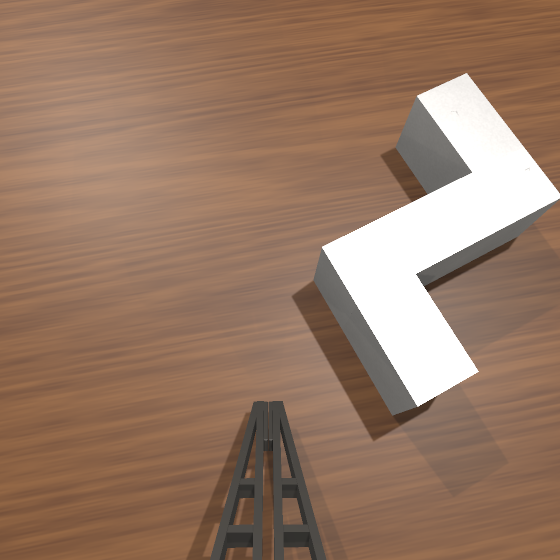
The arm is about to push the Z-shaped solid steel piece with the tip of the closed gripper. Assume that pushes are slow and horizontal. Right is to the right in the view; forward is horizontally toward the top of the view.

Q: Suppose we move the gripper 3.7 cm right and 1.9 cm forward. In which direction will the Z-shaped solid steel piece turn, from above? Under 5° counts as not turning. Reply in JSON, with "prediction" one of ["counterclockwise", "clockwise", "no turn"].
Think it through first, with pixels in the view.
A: The push goes from (268, 406) to (389, 342).
In the view, it goes mostly right.
The center of mass is at (430, 241). Projected to the push's height, it's at (424, 249).
The push's line passes below the center of mass.
Pushing right, below the center of mass, turns it counterclockwise.
Answer: {"prediction": "counterclockwise"}

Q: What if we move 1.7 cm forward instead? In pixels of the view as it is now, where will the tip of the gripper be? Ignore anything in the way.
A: (268, 348)
